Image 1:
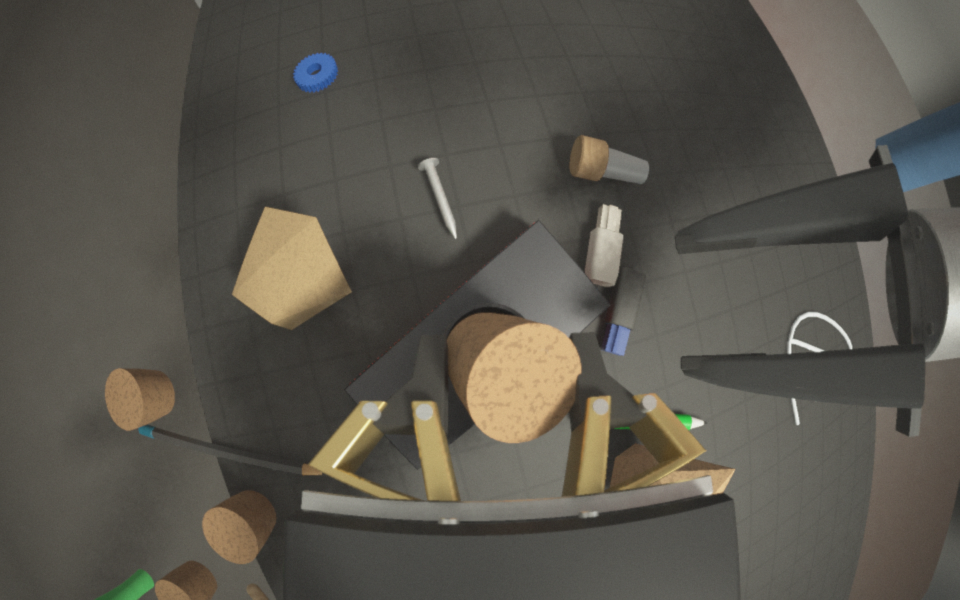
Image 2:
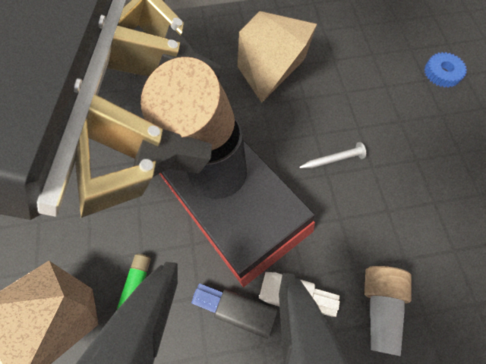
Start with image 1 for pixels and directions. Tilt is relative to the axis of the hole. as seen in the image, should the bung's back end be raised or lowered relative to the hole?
it should be raised.
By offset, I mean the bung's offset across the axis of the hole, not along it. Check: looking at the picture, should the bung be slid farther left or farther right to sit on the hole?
Farther right
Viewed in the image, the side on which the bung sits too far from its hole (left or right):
Left
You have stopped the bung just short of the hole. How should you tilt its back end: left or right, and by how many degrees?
Left, 19°
